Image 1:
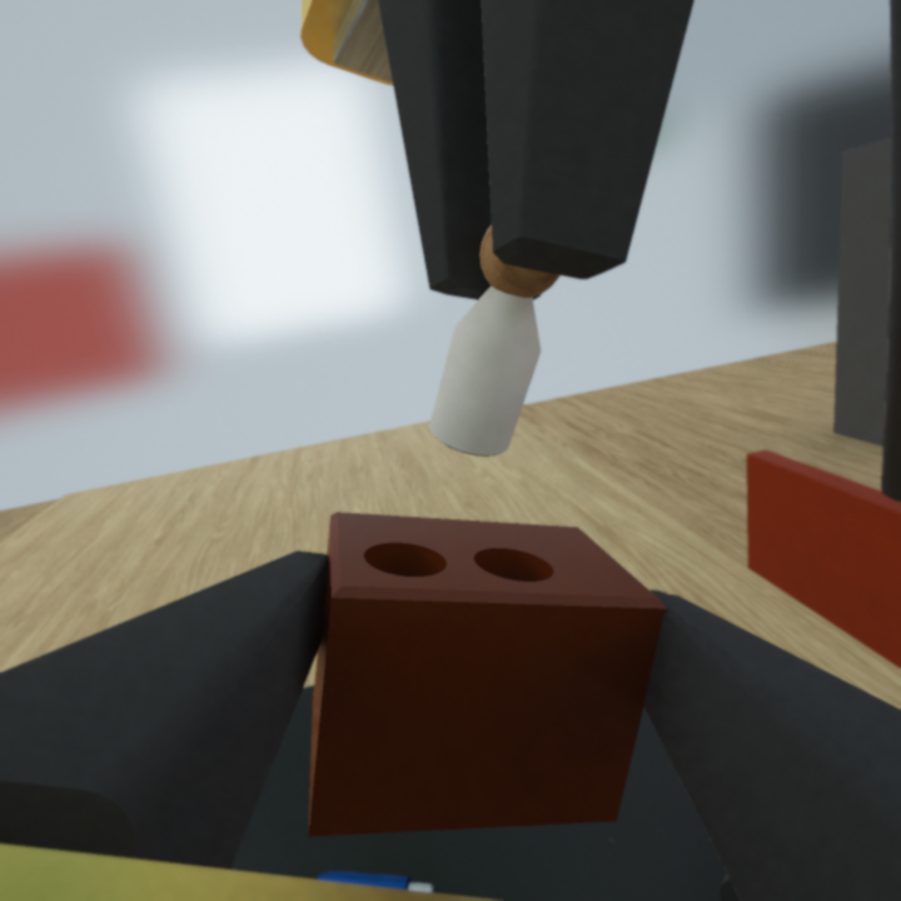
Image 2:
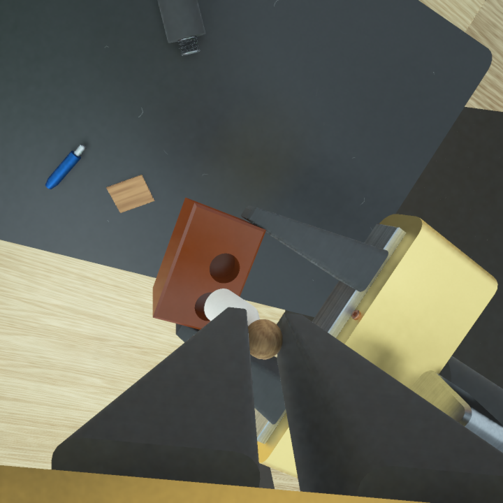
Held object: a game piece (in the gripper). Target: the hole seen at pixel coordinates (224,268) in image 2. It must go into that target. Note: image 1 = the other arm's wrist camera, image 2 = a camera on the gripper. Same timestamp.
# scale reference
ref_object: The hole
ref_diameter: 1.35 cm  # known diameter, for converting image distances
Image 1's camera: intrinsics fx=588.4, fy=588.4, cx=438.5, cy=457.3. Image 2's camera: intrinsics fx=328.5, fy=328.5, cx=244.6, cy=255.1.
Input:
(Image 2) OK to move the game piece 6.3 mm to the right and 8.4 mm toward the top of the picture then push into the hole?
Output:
No. Tilt the game piece's rear end 16.1 deg to the left and 2.4 deg toward the top of the picture, pivoting on its leading end. Then make that move, and slide it straight in.
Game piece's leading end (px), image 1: [468, 436]
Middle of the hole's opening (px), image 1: [513, 563]
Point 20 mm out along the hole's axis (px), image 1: [533, 448]
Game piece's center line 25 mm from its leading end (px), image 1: [514, 282]
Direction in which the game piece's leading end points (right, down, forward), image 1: [-0.24, 0.85, 0.46]
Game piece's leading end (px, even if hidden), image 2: [219, 304]
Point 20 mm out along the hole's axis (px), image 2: [235, 282]
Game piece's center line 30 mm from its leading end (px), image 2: [265, 340]
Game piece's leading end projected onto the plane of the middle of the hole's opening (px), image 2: [210, 288]
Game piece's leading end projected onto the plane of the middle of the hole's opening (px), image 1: [451, 554]
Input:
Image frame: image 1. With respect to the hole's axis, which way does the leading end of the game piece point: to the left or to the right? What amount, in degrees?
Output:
Left, 8.4 deg
